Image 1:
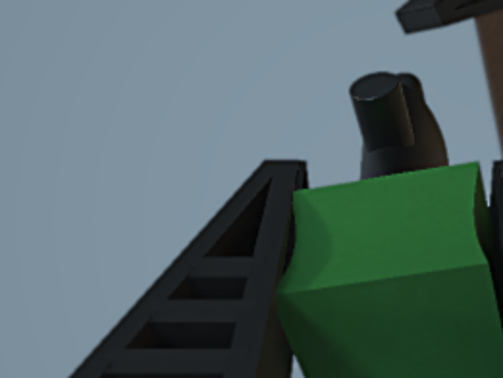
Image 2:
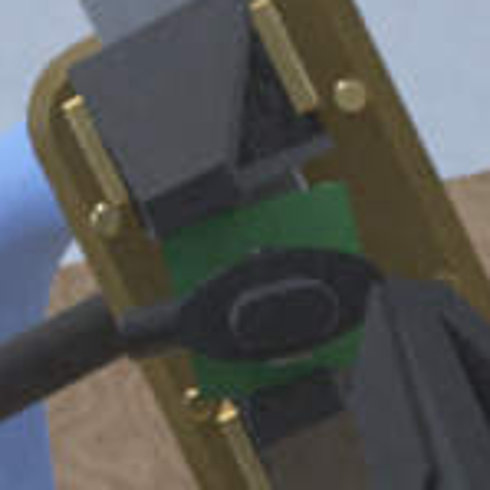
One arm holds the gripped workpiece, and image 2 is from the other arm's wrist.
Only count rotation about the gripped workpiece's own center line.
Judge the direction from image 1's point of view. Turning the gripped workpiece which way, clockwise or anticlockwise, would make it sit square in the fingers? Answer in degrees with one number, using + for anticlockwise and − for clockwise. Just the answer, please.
-12
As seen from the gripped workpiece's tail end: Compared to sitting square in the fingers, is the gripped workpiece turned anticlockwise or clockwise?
anticlockwise
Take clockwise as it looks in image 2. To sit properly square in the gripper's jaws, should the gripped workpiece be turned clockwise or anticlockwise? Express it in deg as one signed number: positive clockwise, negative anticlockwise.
-12
